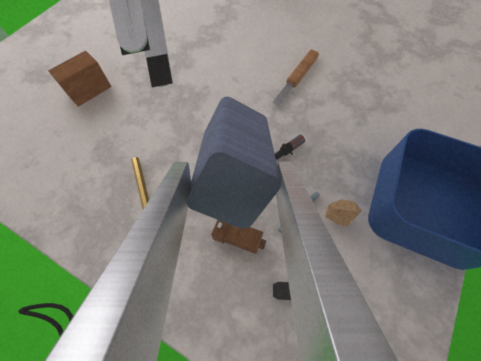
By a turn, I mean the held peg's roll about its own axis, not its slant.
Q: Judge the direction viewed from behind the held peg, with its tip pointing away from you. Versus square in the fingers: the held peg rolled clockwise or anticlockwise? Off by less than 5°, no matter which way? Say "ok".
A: Clockwise
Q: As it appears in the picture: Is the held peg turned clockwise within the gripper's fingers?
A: Yes
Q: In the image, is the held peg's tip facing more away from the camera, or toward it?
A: Away
